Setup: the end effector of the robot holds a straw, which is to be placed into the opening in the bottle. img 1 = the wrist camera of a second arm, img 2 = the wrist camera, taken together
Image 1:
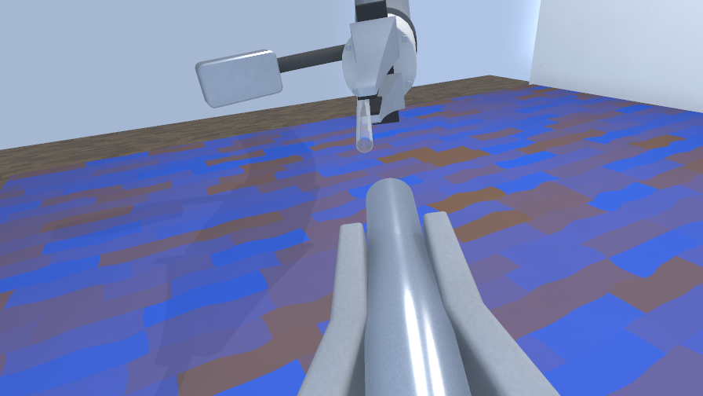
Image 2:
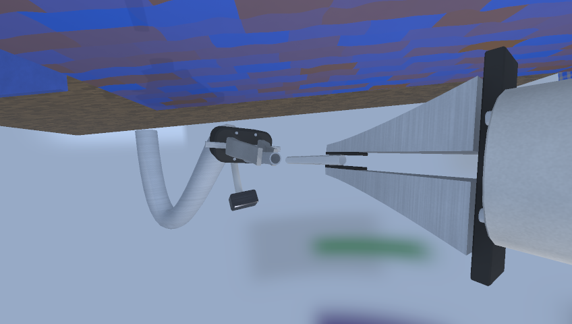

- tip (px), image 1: (364, 144)
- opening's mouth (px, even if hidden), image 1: (389, 199)
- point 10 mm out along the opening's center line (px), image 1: (387, 184)
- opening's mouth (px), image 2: (275, 158)
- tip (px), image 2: (288, 160)
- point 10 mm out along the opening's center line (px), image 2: (279, 158)
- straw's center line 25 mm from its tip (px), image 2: (301, 160)
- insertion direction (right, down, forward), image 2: [-0.47, -0.04, 0.88]
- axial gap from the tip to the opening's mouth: 47.7 mm
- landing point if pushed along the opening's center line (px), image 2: (269, 158)
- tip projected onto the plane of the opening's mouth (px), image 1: (367, 200)
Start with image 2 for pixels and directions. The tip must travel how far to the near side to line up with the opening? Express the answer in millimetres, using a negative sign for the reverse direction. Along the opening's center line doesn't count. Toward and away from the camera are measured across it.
-7.5
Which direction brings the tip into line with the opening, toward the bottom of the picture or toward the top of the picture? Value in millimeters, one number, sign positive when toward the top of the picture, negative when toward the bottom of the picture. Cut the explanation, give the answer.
0.9
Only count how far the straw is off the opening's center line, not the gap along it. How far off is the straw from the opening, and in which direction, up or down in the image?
0.9 mm down
